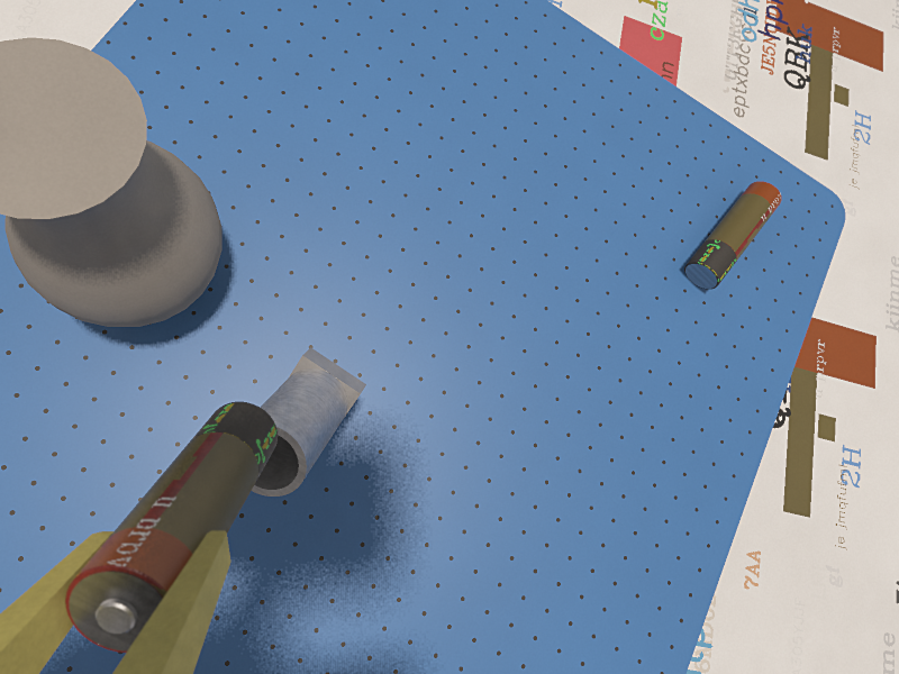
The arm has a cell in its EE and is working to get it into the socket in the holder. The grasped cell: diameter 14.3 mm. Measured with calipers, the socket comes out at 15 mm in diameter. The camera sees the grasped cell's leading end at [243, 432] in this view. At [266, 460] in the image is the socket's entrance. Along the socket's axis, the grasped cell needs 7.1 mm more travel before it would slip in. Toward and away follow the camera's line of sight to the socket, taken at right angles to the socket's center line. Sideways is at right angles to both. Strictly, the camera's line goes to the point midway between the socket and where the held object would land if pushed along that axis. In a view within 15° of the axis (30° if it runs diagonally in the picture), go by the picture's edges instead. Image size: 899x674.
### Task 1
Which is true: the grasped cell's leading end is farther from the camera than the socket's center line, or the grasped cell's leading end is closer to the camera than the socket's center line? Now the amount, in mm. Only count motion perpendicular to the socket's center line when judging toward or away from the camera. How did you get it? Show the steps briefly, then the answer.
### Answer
Leading end at [243, 432], socket at [266, 460]
Gap along the axis ≈ 7.1 mm
Pushed straight in, it lands at [258, 416]
Its miss has a component of 29.4 px closer to the camera
Scale that way ≈ 3.8 px/mm
Offset = 29.4 / 3.8 = 7.7 mm
Answer: 7.7 mm closer
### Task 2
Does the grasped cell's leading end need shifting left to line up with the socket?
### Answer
No
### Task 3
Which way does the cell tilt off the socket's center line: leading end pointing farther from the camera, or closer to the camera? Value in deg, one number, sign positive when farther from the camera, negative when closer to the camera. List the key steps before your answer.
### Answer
If it were straight, the cell would be seen about 38° from end-on
It's seen about 33° from end-on
Its tail end leans 38 - 33 = 5° closer to the camera, so its leading end points farther from the camera
Answer: 5
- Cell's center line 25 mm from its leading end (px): [195, 501]
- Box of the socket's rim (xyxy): [234, 430, 298, 489]
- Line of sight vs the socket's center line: 38 deg
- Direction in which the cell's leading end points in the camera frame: [0.01, -0.32, 0.95]
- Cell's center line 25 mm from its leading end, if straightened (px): [178, 501]
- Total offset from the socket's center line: 10.9 mm
